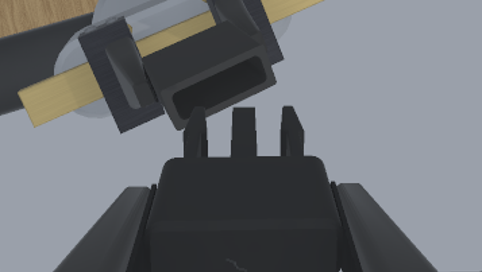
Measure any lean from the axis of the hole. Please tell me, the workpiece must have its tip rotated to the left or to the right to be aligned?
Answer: To the left.

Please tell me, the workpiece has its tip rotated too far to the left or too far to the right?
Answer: Too far to the right.

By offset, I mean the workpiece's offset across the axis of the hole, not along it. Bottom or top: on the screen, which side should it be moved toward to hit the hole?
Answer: bottom

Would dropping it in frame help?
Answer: Yes

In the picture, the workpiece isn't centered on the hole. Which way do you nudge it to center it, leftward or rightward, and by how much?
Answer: Rightward, 2 mm

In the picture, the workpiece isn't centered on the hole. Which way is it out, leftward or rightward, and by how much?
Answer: Leftward, 2 mm

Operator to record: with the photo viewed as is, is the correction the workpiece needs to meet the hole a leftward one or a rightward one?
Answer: Rightward

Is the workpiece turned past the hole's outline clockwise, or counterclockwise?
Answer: clockwise

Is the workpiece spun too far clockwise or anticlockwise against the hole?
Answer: clockwise

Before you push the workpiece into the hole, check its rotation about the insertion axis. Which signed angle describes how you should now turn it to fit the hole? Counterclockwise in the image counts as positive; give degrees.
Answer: +20°
